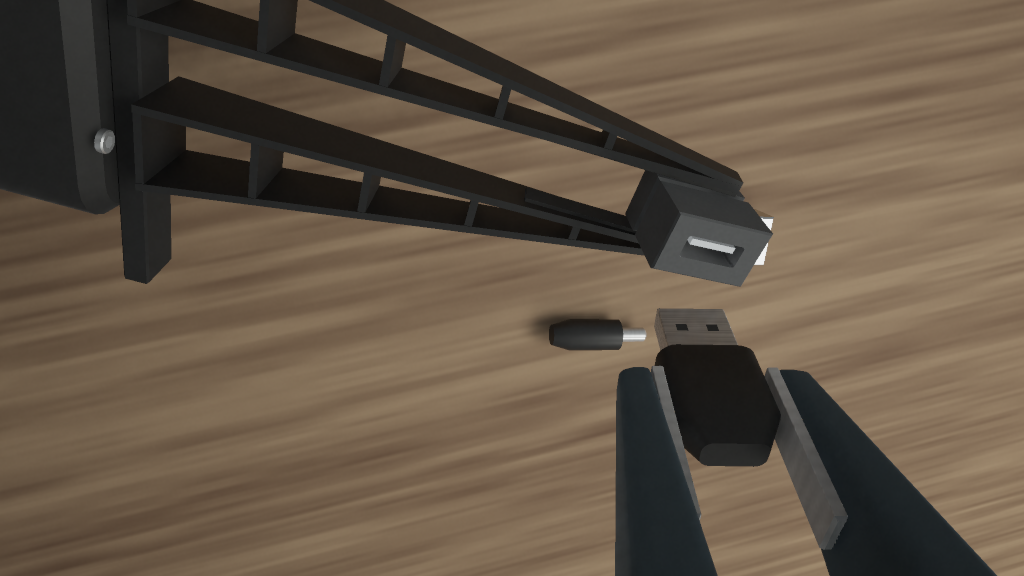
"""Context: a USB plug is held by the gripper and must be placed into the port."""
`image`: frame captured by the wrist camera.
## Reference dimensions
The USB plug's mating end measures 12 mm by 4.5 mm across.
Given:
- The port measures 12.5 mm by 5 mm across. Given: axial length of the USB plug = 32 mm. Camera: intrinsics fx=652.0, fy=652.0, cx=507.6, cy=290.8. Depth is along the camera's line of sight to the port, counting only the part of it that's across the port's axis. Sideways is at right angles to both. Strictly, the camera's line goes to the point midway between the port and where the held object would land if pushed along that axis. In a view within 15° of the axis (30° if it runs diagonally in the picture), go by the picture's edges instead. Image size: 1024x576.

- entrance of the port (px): (712, 252)
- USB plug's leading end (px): (688, 317)
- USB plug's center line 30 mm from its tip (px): (731, 444)
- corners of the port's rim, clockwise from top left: (689, 235), (745, 248), (733, 268), (678, 256)
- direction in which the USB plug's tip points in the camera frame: [0.02, -0.58, 0.81]
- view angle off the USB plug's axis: 40°
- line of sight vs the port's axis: 40°
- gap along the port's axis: 14.7 mm
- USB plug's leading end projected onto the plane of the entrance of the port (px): (665, 271)
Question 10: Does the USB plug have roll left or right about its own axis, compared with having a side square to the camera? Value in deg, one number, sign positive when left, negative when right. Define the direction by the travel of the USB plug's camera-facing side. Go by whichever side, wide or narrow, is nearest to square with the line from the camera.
-23
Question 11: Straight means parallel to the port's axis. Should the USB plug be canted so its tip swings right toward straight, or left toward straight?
Left
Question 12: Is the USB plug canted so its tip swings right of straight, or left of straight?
Right
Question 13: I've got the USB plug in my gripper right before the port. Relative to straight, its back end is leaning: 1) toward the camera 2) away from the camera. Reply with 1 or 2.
1
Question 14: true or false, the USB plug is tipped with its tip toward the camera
false
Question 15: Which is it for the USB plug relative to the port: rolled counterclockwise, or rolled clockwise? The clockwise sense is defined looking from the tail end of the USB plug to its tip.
counterclockwise
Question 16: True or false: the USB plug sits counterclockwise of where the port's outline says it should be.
True.
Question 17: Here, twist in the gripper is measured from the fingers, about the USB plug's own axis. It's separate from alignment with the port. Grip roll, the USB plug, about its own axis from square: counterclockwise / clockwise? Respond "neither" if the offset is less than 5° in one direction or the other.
neither
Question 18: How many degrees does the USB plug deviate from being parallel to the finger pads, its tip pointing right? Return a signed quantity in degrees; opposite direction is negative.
0
